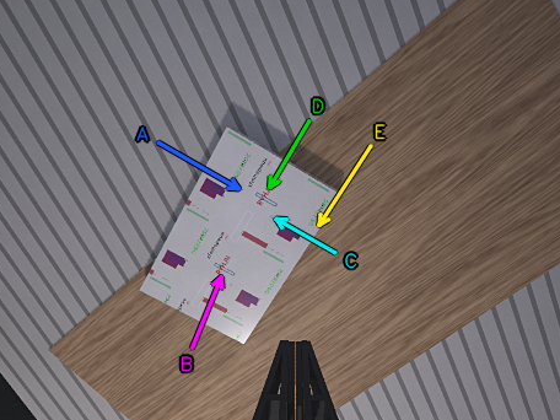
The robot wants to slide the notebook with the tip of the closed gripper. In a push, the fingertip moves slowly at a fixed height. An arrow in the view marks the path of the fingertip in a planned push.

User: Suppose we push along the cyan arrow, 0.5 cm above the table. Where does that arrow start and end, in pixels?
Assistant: From (335, 252) to (276, 218)

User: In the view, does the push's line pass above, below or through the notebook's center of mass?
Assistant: Above it

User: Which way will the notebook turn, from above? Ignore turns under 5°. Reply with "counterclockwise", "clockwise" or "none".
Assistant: counterclockwise
